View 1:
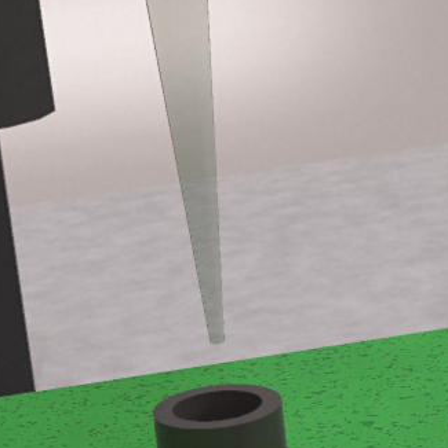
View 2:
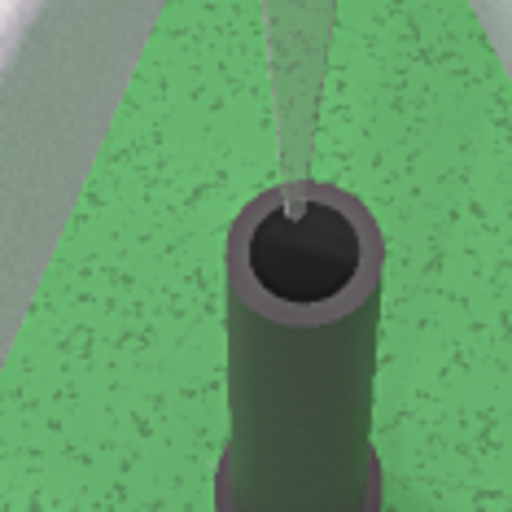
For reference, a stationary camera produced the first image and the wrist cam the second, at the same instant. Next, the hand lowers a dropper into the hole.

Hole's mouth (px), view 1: (217, 405)
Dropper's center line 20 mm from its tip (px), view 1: (198, 181)

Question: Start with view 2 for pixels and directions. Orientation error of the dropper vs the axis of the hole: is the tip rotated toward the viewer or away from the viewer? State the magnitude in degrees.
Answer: 0°
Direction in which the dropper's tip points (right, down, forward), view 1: [0.12, 0.95, 0.29]
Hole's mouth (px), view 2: (304, 251)
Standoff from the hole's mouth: 8 mm
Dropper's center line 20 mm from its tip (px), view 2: (297, 100)
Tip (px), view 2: (294, 211)
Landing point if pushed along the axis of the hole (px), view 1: (224, 403)
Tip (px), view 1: (217, 341)
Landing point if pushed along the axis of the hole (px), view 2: (293, 252)
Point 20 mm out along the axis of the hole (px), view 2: (307, 145)
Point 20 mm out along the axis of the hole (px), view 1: (198, 247)
